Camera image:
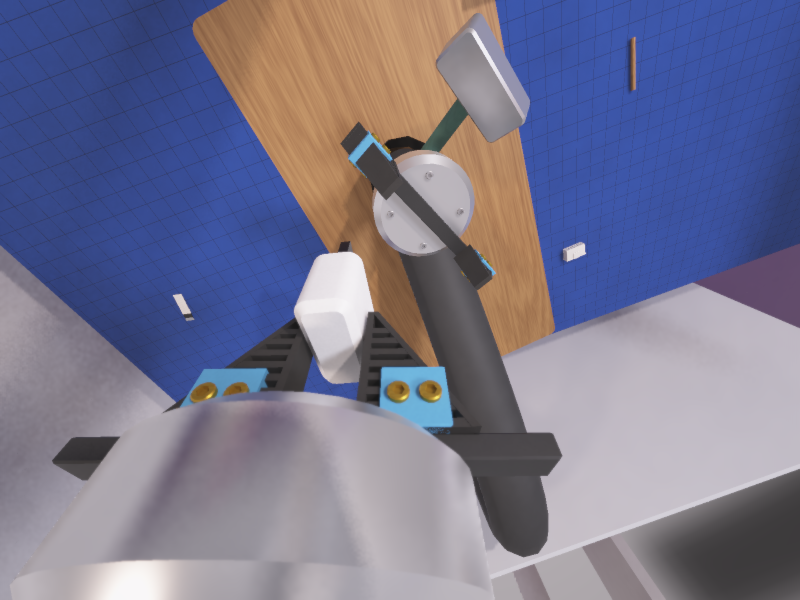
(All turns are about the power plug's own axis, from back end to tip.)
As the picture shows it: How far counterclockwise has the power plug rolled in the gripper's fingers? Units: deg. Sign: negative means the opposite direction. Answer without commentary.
6
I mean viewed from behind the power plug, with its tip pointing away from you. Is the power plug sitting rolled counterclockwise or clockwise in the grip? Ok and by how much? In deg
6° counterclockwise
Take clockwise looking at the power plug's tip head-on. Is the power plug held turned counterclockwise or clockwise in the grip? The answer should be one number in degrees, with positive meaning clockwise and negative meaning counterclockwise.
6
